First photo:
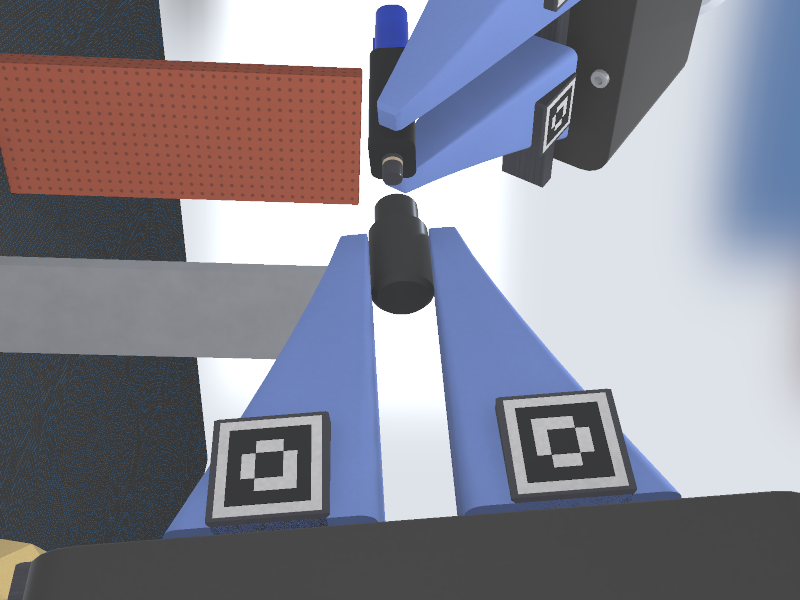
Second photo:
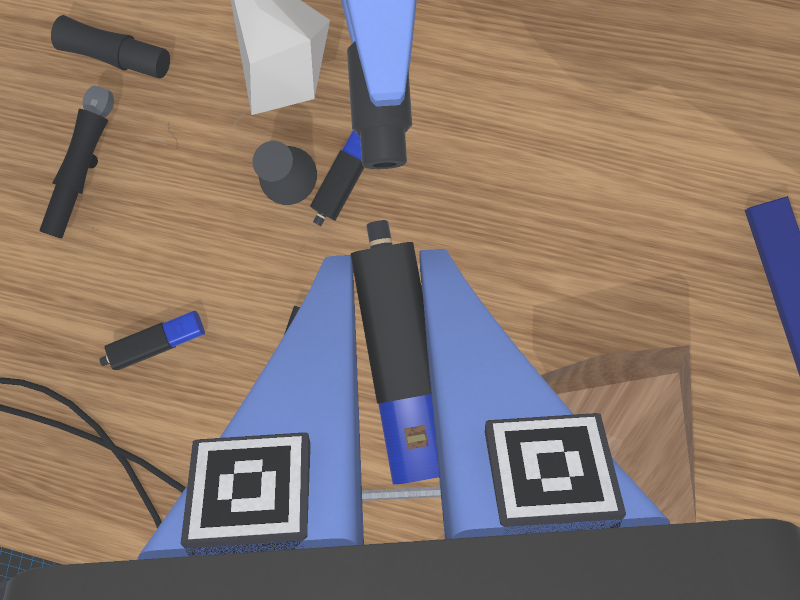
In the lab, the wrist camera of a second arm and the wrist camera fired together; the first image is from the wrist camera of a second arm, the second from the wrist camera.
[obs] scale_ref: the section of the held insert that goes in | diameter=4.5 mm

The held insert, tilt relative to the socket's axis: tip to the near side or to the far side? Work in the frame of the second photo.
Far side
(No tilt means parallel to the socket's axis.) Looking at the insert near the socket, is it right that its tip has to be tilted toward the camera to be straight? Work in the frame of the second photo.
Yes
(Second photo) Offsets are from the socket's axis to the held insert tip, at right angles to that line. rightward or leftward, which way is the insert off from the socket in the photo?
leftward
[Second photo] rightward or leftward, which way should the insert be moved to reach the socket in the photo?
rightward
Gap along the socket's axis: 11 mm
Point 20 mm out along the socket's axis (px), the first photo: (390, 144)
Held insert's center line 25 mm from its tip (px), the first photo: (392, 97)
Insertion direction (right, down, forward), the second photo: [-0.07, -1.00, 0.02]
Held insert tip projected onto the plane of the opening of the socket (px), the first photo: (395, 216)
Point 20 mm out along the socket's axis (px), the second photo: (391, 266)
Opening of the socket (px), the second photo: (384, 165)
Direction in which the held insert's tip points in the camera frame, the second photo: [-0.18, -0.98, 0.08]
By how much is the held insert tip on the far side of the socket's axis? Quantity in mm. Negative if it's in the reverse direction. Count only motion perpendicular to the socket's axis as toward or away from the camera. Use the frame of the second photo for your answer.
0
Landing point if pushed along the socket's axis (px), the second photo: (373, 165)
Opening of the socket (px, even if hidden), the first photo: (395, 208)
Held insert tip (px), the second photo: (377, 222)
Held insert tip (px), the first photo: (392, 179)
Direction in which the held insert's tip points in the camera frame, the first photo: [0.00, 0.85, -0.53]
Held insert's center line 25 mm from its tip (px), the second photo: (399, 348)
